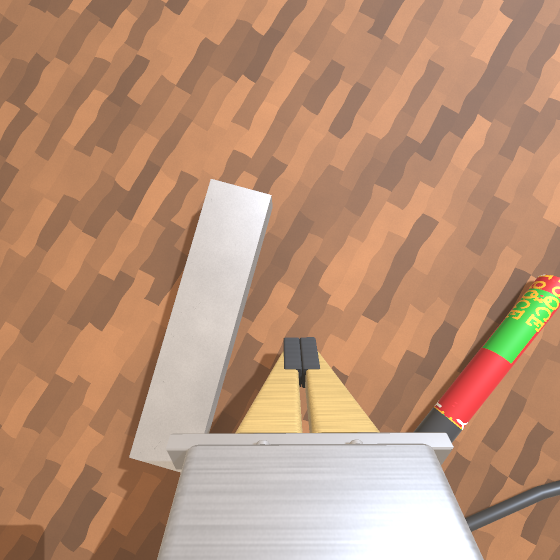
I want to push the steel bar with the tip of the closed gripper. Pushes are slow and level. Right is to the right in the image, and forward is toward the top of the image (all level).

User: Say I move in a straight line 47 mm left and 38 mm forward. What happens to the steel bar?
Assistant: It slides, and turns counterclockwise by about 15° (seen from above).

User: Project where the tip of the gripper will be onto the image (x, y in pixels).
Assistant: [216, 280]

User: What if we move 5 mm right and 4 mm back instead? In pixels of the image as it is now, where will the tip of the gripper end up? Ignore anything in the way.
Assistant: [307, 354]

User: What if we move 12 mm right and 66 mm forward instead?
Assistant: [319, 230]
